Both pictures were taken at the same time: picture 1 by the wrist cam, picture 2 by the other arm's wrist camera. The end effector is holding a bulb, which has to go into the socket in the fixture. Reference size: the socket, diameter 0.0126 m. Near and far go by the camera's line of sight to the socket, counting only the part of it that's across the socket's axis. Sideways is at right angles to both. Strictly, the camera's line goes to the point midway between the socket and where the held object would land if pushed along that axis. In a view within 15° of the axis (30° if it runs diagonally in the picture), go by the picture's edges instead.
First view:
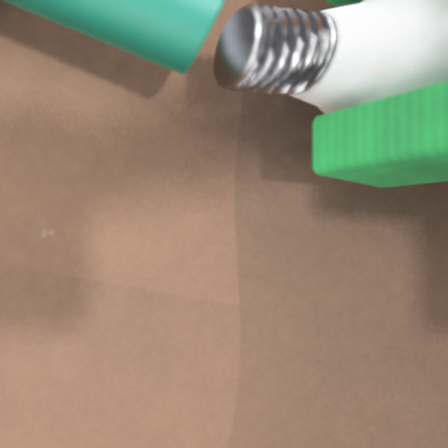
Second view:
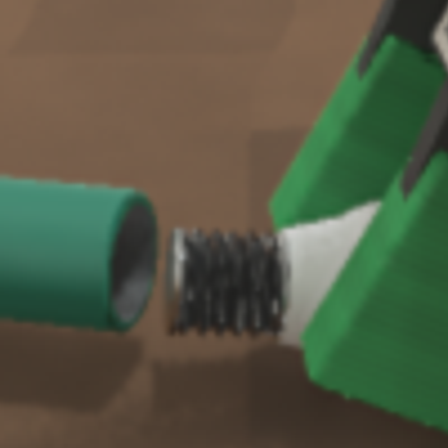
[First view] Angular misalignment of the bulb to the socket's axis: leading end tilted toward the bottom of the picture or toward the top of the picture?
Down

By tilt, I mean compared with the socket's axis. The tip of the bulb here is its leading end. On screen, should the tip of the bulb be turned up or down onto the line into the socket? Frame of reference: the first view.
up

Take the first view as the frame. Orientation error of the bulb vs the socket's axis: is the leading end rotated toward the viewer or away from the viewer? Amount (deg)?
Toward, 23°

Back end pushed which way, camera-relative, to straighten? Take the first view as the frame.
Toward the camera.

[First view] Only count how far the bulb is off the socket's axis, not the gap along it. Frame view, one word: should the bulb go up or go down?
up

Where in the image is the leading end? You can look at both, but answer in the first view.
(233, 48)

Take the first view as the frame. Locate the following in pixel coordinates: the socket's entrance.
(211, 23)

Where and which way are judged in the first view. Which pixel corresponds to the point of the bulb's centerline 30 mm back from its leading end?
(413, 64)

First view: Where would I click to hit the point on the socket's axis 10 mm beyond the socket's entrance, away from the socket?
(275, 48)

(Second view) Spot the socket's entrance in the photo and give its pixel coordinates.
(133, 261)

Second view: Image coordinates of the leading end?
(169, 281)

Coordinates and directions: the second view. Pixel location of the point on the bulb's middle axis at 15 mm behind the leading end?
(307, 286)

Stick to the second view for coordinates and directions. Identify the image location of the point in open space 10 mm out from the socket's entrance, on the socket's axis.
(221, 270)

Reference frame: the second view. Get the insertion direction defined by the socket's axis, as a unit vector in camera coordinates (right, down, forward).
[-0.97, -0.07, 0.21]

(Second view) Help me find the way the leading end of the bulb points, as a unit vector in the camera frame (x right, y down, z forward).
[-0.97, -0.07, -0.24]

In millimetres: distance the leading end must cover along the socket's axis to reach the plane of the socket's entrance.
5 mm

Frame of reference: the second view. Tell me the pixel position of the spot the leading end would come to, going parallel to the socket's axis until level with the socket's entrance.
(128, 277)

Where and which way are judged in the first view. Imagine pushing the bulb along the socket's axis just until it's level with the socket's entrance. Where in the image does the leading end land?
(204, 37)

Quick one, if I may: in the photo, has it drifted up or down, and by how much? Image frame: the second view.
Down, 2 mm

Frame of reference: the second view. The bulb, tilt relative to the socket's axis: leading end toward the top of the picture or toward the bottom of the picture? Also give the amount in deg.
Down, 3°

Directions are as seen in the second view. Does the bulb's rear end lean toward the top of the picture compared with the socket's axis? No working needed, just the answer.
Yes
